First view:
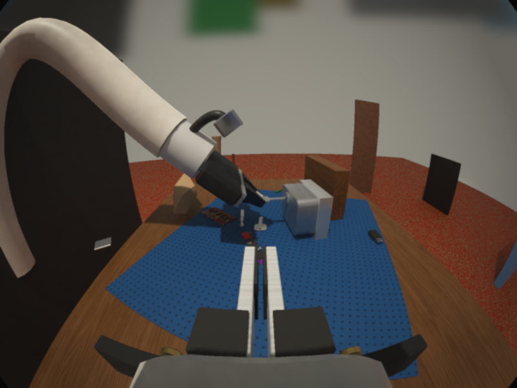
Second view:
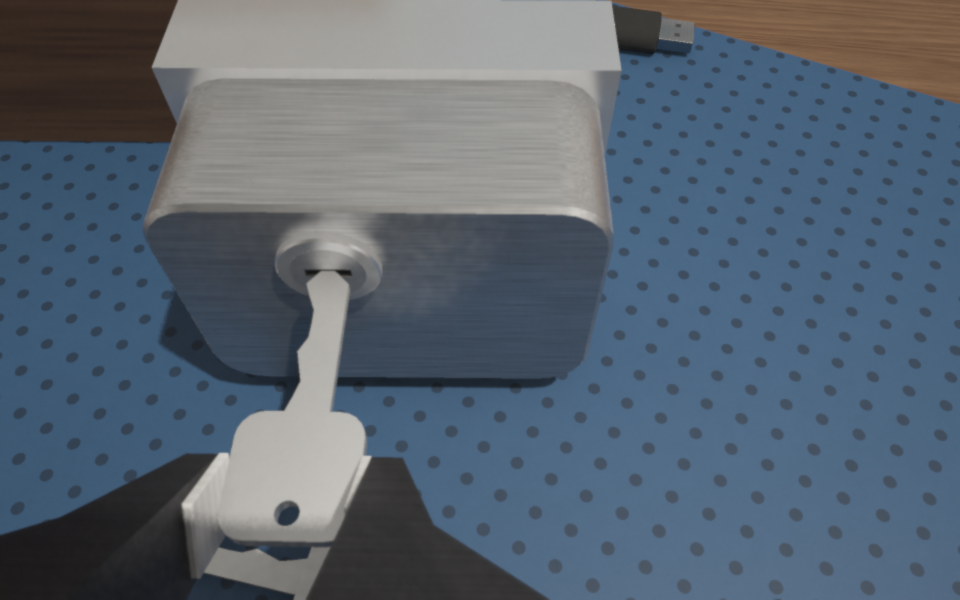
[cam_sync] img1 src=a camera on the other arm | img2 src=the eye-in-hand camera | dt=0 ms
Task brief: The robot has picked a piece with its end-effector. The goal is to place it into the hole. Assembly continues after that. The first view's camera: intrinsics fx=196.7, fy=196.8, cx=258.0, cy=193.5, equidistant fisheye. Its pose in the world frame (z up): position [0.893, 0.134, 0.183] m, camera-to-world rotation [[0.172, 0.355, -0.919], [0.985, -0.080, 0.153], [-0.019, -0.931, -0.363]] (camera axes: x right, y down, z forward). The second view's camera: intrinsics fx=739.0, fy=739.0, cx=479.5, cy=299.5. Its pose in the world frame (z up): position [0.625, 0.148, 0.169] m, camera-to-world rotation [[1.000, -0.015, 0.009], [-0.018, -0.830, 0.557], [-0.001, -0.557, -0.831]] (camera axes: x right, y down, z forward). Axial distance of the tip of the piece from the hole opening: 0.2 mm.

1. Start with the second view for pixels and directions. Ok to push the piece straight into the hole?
Yes. It's lined up and straight, so slide it straight in.
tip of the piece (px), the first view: (286, 197)
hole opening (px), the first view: (286, 197)
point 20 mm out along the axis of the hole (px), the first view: (274, 198)
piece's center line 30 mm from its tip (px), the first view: (268, 199)
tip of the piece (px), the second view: (329, 273)
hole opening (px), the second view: (328, 273)
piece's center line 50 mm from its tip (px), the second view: (285, 538)
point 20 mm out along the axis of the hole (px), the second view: (314, 365)
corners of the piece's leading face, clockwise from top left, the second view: (321, 270), (334, 270), (336, 276), (323, 276)
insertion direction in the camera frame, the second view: [0.01, -0.83, 0.56]
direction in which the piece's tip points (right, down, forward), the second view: [0.02, -0.83, 0.56]
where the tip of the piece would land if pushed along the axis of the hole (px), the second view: (329, 273)
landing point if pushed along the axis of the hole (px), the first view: (286, 197)
